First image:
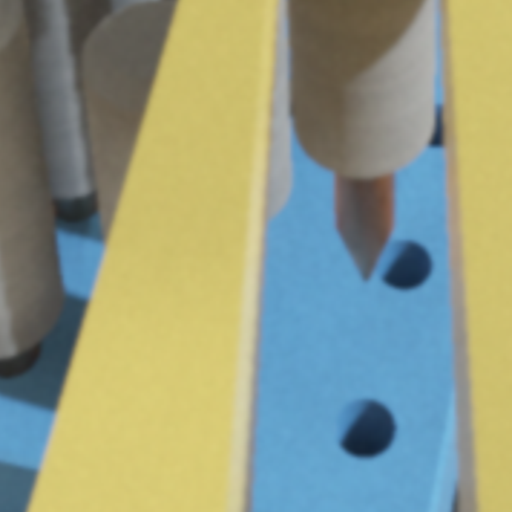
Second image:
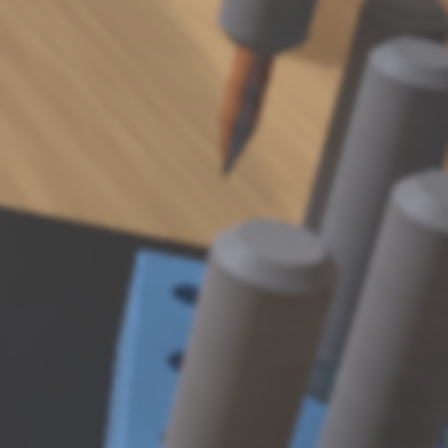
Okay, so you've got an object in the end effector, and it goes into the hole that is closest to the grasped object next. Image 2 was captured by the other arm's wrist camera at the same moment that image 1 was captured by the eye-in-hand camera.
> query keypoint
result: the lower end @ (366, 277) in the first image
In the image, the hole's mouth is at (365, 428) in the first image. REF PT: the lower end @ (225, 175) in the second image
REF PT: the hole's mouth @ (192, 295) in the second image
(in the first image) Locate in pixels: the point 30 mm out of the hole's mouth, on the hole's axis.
(364, 243)

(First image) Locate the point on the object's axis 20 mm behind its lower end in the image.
(363, 142)

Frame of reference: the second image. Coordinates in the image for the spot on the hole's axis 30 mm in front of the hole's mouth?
(234, 120)

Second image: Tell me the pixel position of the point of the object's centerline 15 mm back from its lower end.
(248, 82)

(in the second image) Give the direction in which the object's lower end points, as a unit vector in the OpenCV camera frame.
[-0.13, 0.88, 0.46]

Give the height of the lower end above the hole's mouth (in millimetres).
21.9

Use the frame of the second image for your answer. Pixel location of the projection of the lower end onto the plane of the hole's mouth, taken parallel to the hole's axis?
(194, 302)

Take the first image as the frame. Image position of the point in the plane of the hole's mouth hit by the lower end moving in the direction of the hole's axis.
(366, 409)

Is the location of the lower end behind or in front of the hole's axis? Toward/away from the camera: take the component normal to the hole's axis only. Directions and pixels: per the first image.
Behind

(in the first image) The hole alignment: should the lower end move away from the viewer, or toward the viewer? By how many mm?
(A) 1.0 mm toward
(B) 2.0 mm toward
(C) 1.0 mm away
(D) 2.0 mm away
B
